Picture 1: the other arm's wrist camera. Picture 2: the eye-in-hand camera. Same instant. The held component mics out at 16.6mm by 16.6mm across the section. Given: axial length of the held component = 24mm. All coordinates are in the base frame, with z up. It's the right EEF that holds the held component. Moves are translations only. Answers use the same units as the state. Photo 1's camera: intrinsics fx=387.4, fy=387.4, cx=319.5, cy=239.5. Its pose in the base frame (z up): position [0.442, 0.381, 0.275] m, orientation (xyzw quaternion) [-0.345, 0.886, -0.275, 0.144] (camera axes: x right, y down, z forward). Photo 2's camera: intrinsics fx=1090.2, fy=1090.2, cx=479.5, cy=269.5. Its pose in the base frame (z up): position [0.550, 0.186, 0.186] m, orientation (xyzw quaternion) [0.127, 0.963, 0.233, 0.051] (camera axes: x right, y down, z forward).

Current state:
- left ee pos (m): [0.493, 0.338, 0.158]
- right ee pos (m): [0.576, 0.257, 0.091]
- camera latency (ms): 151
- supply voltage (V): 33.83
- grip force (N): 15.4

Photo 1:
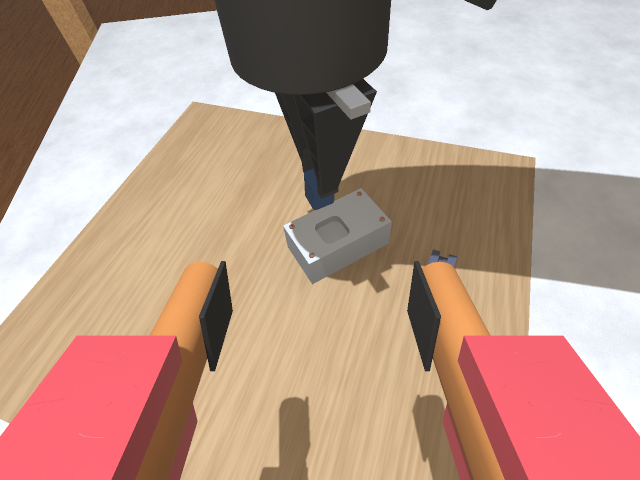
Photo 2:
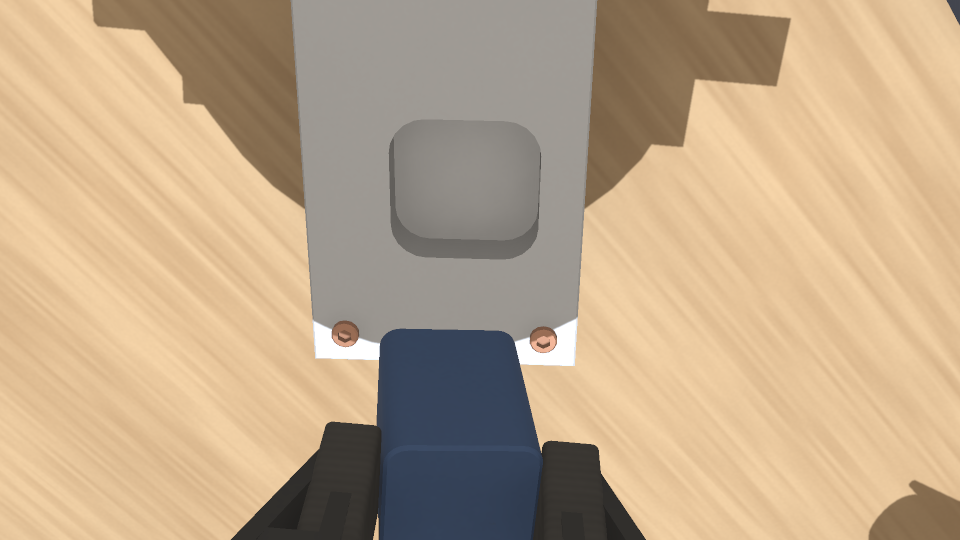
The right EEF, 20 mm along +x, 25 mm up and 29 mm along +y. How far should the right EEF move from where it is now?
[0.020, 0.029, 0.025]
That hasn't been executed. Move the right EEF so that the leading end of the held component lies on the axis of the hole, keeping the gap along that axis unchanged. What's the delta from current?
[-0.003, -0.008, 0.000]
